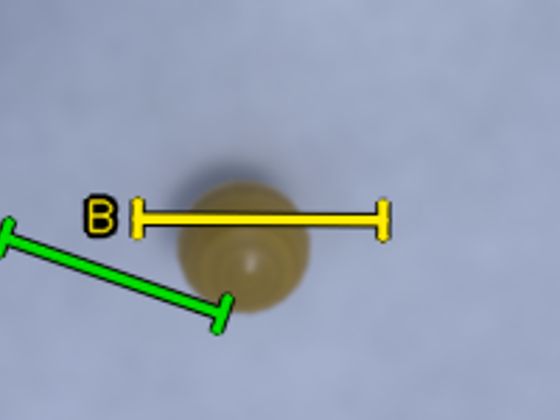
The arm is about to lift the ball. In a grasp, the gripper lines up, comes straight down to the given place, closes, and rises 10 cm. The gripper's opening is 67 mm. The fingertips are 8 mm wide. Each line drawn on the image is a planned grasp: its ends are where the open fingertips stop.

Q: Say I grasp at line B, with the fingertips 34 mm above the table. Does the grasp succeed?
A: No
